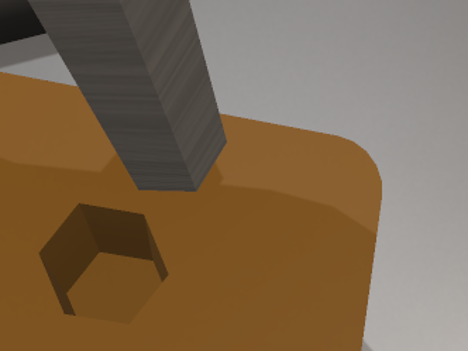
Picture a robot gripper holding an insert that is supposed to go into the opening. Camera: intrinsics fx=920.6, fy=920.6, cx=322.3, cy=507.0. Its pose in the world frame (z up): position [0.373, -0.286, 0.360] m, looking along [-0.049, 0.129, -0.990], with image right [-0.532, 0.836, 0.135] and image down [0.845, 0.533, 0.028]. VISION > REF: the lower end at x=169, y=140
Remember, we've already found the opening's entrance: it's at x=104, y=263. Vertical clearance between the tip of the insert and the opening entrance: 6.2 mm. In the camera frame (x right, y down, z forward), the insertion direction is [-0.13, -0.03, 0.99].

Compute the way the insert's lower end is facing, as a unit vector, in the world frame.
[-0.05, 0.13, -0.99]
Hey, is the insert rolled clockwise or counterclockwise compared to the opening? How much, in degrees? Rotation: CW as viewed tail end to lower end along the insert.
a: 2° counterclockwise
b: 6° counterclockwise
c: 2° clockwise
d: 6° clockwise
b
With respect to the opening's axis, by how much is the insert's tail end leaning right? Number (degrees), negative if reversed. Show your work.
Lower end at x=169, y=140
20 mm back along its center line: x=131, y=51
If it were straight, that would be at x=162, y=58
The difference has a component of 28.7 px left
At about 11.21 px/mm, that's 28.7 / 11.21 = 2.6 mm
Its tail end leans asin(2.6 / 20) = 7° that way, so its lower end points right
Answer: -7
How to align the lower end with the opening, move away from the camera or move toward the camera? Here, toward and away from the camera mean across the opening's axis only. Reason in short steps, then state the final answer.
Lower end at x=169, y=140, opening at x=104, y=263
Gap along the axis ≈ 6.2 mm
Pushed straight in, it lands at x=170, y=159
Its miss has a component of 91.2 px away from the camera
Scale that way ≈ 8.67 px/mm
Offset = 91.2 / 8.67 = 10.5 mm
Answer: Toward
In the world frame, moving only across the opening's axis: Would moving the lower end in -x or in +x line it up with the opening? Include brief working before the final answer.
Move right ≈ -10.2 mm, along [-0.70, 0.71, 0.00]
Move away from the camera ≈ -10.5 mm, along [-0.71, -0.70, 0.00]
x: -10.2 × -0.7 + -10.5 × -0.71 = 14.6 mm
Answer: +x
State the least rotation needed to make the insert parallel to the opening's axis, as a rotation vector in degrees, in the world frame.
[-8, -3, 0]
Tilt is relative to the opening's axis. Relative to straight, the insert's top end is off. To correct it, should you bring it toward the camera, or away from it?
toward
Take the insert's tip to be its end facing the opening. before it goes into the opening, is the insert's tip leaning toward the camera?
yes
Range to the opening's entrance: 11.4 cm
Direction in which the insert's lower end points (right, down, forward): [0.00, 0.00, 1.00]
